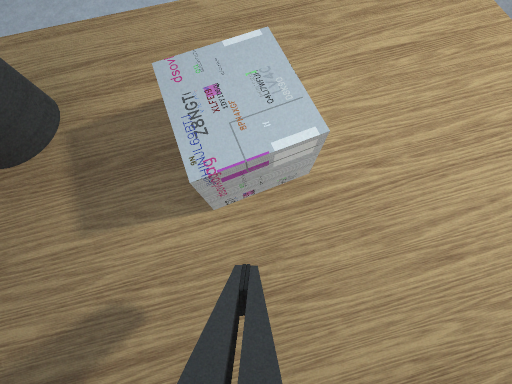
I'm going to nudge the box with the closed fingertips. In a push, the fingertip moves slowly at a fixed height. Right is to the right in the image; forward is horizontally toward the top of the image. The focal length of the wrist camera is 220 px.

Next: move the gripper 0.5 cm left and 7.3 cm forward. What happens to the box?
It slides along with almost no turn.

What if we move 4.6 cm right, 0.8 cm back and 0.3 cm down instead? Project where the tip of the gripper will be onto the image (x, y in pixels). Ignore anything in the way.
(338, 292)

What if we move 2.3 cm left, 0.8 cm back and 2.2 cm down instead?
(209, 289)

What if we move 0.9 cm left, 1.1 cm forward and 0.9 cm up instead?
(226, 252)

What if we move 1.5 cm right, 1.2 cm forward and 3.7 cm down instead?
(273, 254)
